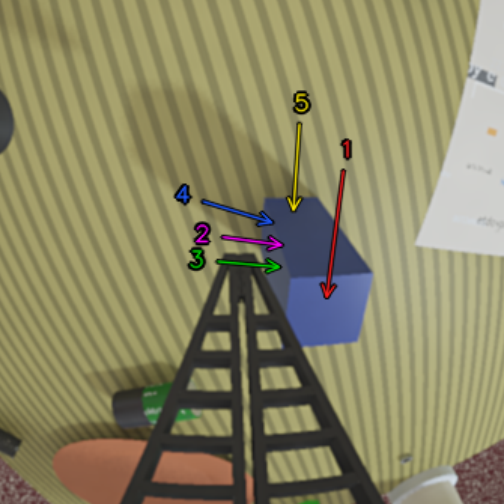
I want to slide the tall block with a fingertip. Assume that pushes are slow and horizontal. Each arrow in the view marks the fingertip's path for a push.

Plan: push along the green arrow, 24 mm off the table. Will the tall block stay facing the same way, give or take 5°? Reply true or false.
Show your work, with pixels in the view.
The push goes from (217, 261) to (279, 267).
In the view, it goes mostly right.
The center of mass is at (304, 260). Projected to the push's height, it's at (296, 241).
The push's line passes below the center of mass.
Pushing right, below the center of mass, turns it counterclockwise.
Answer: false
